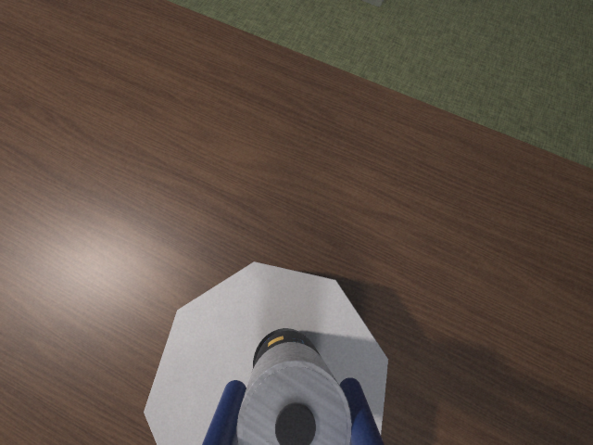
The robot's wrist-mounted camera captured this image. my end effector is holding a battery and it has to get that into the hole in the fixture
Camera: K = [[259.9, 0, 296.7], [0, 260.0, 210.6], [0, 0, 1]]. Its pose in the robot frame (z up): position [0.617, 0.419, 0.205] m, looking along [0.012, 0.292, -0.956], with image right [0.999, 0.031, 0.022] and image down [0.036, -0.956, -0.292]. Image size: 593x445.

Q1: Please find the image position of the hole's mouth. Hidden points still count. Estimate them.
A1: [285, 363]
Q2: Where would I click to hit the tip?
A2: [287, 365]
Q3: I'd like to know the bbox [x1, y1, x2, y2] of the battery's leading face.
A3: [255, 330, 319, 403]
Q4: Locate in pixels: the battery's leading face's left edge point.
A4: [255, 366]
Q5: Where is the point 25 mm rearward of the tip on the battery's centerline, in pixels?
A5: [289, 382]
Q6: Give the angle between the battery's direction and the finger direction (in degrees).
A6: 16
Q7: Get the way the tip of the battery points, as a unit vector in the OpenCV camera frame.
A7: [-0.07, 0.29, 0.95]
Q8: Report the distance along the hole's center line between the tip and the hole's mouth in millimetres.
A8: Unclear from nearly end-on: roughly 0 to 10 mm. A look from the side would help.
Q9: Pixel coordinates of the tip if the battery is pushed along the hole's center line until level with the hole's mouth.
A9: [287, 362]
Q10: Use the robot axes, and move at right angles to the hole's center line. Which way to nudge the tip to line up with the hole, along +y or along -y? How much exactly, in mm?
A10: 1 mm -y
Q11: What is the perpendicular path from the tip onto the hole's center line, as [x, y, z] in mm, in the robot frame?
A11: [-1.4, -0.6, 0.0]
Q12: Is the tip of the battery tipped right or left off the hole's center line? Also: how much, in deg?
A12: 3° left
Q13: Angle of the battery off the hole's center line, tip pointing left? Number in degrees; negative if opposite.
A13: 3
